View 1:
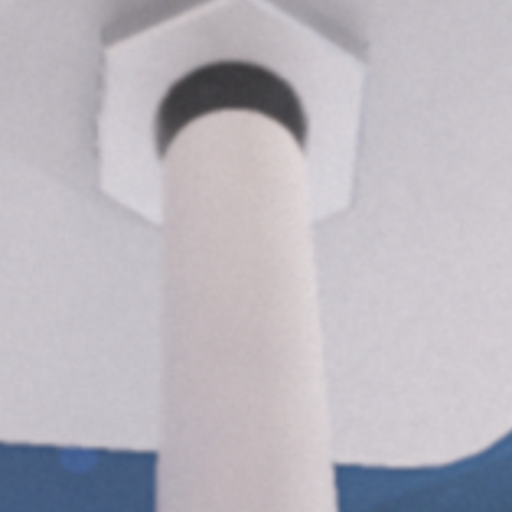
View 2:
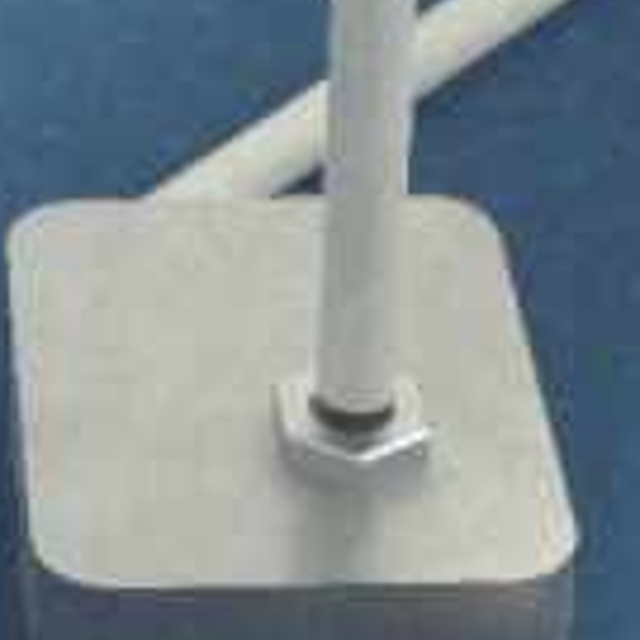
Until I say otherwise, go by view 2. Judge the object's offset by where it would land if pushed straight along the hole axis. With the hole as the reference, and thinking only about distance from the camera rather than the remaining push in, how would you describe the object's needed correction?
Further from the camera

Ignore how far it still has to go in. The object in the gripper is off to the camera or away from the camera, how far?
To the camera, 1.3 mm.

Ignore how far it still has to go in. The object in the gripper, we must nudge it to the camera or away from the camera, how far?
Away from the camera, 1.3 mm.
